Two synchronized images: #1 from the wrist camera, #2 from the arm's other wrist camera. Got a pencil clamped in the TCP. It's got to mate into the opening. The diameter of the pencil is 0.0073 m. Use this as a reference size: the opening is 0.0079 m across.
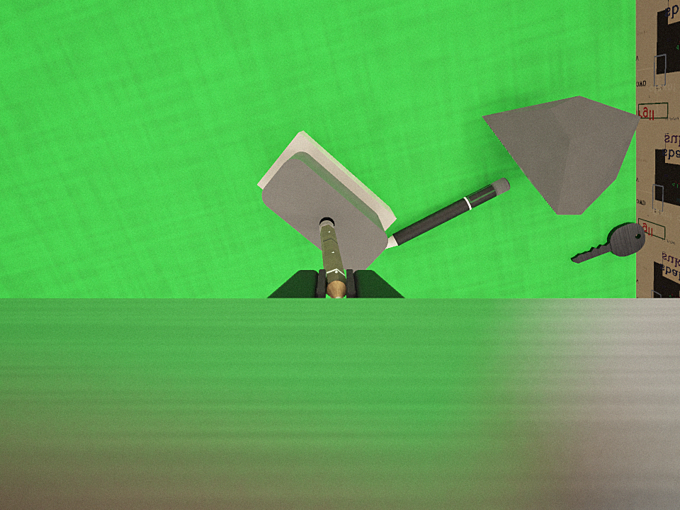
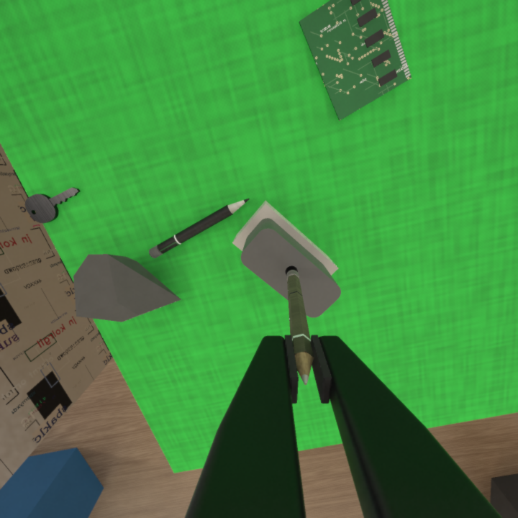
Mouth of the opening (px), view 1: (326, 224)
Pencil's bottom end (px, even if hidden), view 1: (326, 226)
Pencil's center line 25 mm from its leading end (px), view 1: (328, 241)
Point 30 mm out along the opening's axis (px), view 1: (325, 241)
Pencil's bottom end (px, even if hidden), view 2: (292, 274)
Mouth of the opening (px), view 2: (291, 271)
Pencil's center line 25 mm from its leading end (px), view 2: (294, 292)
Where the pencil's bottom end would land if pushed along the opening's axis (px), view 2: (291, 271)
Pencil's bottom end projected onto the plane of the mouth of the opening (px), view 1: (326, 224)
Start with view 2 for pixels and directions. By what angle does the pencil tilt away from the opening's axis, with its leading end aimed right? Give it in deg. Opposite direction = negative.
+4
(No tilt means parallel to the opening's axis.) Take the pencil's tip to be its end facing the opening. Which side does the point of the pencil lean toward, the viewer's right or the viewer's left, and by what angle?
The viewer's right, 4°
